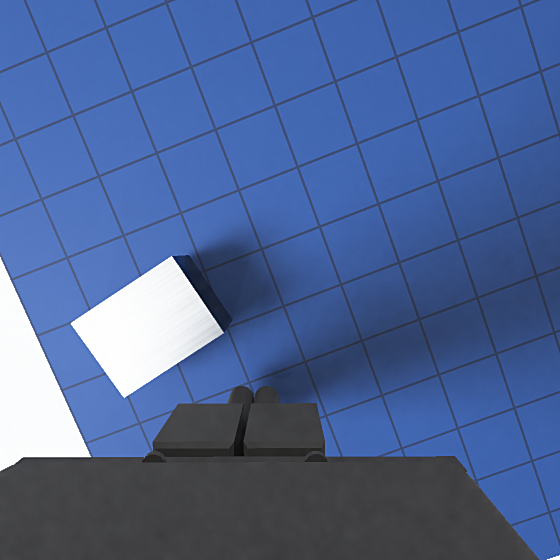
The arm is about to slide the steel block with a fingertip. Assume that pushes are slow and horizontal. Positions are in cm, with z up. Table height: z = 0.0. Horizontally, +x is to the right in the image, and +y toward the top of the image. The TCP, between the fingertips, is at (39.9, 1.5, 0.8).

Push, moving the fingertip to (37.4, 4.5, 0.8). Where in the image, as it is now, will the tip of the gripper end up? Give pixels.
(181, 327)

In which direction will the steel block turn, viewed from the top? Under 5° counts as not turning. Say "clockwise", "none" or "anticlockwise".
anticlockwise

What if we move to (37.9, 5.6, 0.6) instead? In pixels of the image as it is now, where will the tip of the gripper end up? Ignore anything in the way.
(196, 293)
